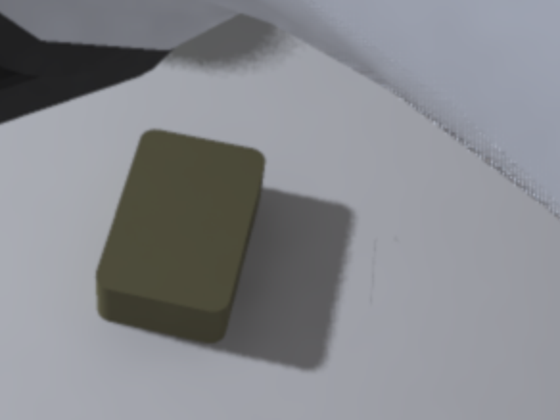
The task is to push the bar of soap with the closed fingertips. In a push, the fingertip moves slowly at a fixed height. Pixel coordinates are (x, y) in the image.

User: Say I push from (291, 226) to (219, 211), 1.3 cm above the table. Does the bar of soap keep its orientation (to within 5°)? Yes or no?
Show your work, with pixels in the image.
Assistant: In the image, it goes mostly left.
The center of mass is at (182, 233).
The push's line passes above the center of mass.
Pushing left, above the center of mass, turns it counterclockwise.
Answer: No
